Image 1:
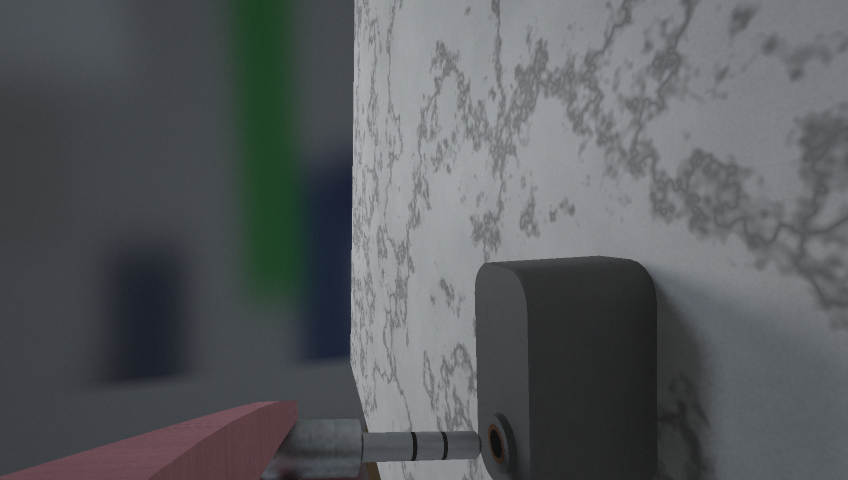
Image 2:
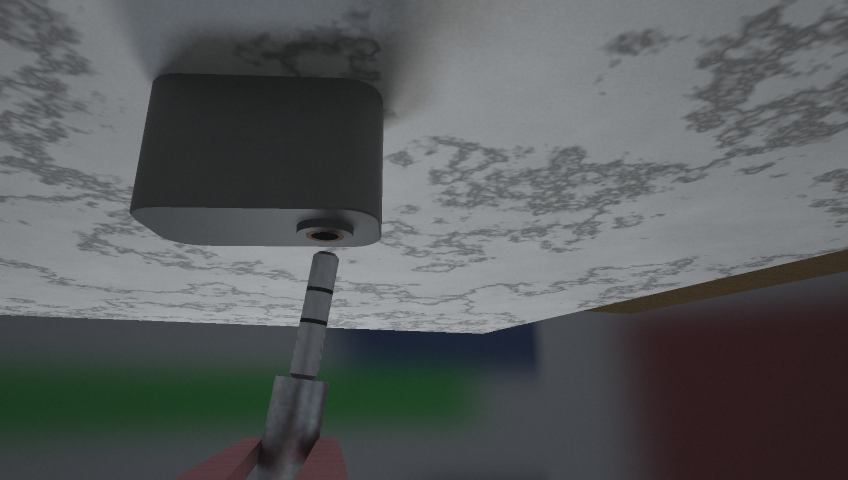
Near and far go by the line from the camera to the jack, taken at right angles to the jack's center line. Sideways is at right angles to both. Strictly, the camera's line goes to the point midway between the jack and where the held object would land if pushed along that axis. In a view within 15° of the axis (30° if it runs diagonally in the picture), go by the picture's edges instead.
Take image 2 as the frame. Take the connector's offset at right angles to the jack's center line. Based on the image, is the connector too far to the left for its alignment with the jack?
No

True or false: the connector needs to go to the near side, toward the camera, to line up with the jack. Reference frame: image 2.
True

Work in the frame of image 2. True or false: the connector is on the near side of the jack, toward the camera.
False

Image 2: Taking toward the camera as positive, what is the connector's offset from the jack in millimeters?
-1.8 mm

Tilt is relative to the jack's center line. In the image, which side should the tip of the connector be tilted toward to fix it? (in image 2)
Left

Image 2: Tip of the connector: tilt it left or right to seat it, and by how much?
Left by 8°

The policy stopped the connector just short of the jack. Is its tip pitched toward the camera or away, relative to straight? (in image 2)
Its tip is pitched toward the camera.
